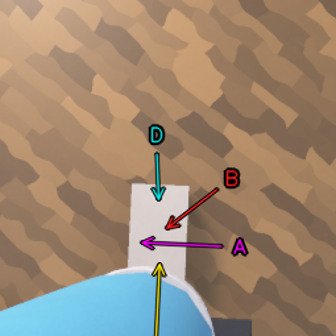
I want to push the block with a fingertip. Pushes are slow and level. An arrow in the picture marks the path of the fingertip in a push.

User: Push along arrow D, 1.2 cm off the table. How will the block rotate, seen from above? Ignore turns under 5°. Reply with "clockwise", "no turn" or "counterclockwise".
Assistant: no turn
